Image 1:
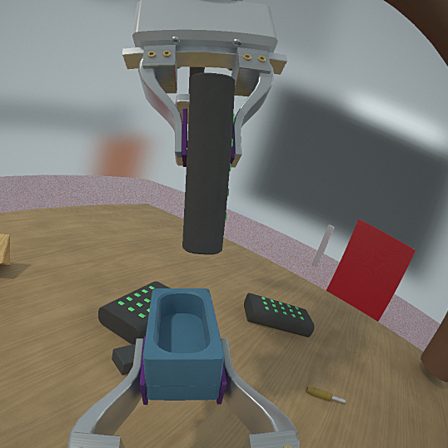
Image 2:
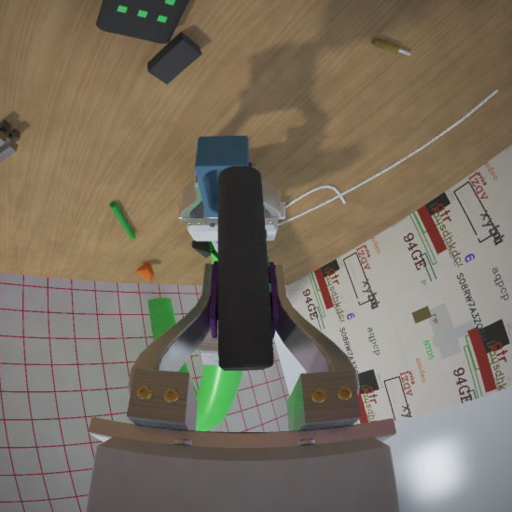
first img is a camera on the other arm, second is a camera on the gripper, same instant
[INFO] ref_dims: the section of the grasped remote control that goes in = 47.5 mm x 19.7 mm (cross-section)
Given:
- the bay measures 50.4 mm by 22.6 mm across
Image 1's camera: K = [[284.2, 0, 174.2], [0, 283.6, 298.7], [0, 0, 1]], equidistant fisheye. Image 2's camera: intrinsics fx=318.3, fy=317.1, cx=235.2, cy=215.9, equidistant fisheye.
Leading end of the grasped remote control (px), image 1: (201, 240)
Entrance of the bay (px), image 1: (182, 316)
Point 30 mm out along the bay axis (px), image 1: (183, 255)
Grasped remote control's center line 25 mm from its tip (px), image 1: (204, 195)
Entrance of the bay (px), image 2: (224, 194)
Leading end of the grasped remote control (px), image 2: (239, 194)
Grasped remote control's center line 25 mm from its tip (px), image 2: (240, 239)
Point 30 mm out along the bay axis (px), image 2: (223, 236)
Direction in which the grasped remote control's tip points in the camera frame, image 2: [-0.02, -0.87, 0.49]
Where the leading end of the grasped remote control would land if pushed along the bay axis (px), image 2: (239, 156)
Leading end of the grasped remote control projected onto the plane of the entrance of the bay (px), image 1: (199, 281)

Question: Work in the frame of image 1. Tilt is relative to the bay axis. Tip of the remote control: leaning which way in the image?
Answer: Left

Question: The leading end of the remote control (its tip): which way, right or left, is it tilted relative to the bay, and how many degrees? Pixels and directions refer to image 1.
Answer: Left, 2°

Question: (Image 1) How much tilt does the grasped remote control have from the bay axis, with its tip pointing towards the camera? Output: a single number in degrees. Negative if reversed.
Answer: 0

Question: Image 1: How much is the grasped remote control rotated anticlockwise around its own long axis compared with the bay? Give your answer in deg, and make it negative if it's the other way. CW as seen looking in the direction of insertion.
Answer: -3

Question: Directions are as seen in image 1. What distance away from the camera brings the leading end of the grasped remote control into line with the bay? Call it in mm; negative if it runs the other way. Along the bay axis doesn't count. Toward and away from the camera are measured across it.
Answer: -38.3

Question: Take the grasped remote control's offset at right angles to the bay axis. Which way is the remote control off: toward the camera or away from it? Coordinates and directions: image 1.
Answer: Away from the camera, 38.3 mm.

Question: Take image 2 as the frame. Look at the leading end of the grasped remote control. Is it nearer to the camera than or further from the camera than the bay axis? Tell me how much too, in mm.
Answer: 38.3 mm nearer

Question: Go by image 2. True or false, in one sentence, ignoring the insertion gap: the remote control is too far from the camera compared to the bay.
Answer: False, it is not too far from the camera.
